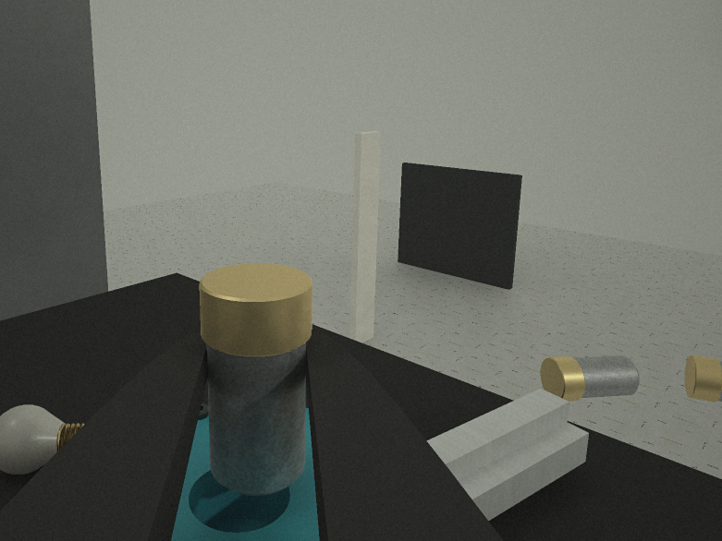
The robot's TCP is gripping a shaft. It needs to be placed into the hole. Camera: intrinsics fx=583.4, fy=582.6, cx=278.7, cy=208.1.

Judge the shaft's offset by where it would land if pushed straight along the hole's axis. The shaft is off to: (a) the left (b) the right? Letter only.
b
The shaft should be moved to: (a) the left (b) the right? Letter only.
a
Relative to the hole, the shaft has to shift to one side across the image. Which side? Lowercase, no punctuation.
left
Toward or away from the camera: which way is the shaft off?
Away from the camera
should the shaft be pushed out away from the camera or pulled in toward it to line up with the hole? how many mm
pulled in toward the camera, 4 mm
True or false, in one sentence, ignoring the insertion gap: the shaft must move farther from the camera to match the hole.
False, it must not move farther from the camera.
